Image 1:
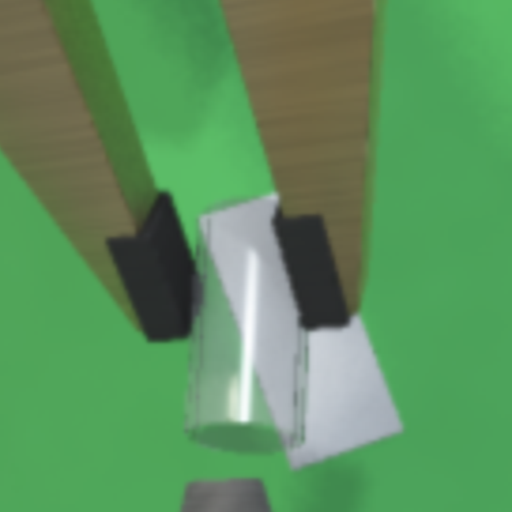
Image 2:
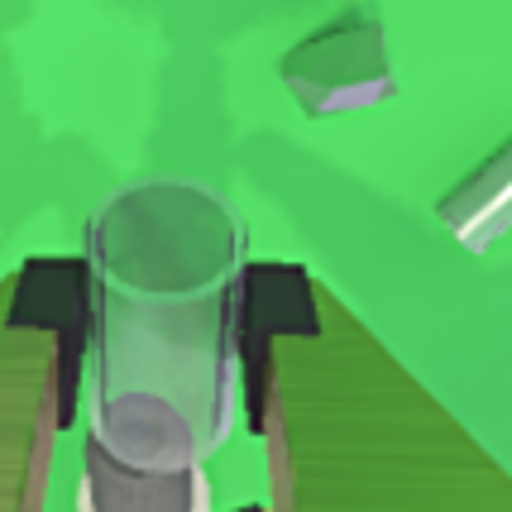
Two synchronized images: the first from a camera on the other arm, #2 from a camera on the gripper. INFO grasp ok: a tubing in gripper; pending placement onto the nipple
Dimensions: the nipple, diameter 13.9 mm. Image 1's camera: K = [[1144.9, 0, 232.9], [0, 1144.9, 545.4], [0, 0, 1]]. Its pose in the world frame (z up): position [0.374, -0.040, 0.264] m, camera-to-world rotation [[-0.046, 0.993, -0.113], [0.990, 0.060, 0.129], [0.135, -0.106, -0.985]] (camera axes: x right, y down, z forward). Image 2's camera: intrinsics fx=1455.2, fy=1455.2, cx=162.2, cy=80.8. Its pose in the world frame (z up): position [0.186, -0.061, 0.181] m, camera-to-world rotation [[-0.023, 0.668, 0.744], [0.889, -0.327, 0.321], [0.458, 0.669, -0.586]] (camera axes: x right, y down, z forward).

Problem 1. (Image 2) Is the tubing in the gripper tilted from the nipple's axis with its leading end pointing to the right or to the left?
left
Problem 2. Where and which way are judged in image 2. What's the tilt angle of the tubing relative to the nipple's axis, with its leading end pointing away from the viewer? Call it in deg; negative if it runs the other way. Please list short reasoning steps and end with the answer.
If it were straight, the tubing would be seen about 21° from end-on
It's seen about 32° from end-on
Its rear end leans 32 - 21 = 11° away from the viewer, so its leading end points toward the viewer
So: -11
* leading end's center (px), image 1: (244, 439)
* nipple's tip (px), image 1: (224, 481)
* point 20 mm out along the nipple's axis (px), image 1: (219, 340)
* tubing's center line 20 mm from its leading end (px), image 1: (251, 305)
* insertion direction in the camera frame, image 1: [0.04, 1.00, 0.01]
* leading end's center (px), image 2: (161, 409)
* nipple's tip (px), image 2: (138, 434)
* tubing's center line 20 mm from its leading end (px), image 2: (163, 309)
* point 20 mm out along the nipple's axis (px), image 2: (133, 369)
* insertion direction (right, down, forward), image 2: [0.01, 0.56, 0.83]
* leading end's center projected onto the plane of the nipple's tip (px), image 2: (161, 426)
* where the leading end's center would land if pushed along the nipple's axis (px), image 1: (245, 480)
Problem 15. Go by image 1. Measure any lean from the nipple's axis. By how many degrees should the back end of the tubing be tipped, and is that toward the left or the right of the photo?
5°, toward the left.
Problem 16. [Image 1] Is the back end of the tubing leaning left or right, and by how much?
Right, 5°
